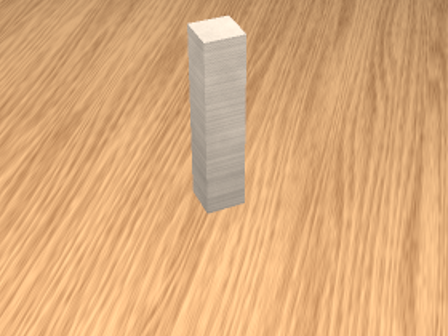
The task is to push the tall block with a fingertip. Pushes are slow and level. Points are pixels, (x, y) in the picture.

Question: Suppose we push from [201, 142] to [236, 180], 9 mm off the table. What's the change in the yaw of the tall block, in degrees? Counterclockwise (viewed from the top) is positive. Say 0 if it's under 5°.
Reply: -30
